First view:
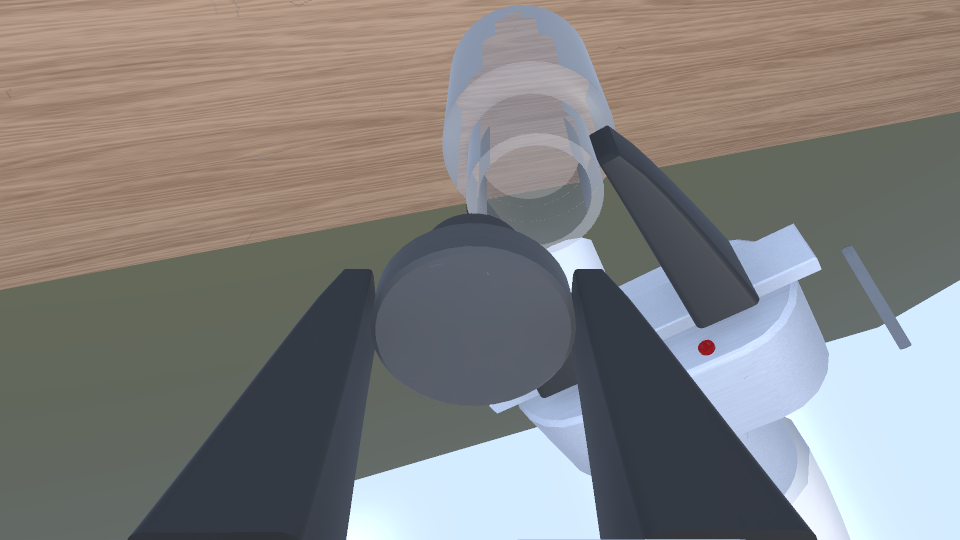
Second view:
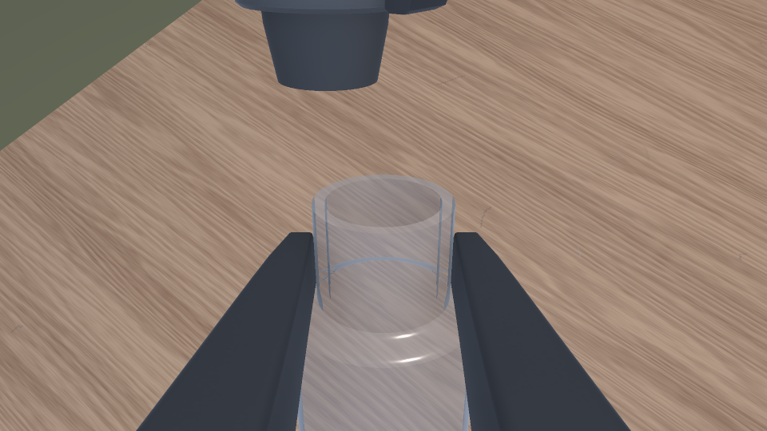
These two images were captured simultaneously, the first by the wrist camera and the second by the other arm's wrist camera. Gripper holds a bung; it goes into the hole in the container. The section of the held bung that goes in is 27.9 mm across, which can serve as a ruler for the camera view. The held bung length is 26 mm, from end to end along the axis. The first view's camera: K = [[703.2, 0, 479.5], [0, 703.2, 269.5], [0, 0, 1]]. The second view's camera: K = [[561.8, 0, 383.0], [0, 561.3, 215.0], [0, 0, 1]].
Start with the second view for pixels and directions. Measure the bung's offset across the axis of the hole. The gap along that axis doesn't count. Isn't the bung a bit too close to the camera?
No

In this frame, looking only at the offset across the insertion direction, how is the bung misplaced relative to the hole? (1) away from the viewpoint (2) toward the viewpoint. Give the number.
1

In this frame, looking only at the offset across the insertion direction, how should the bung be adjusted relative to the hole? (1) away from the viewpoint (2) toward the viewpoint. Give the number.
2

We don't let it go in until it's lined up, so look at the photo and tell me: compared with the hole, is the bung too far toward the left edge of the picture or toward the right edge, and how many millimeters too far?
Toward the left edge, 12.6 mm

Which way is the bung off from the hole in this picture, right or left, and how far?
Left, 12.6 mm
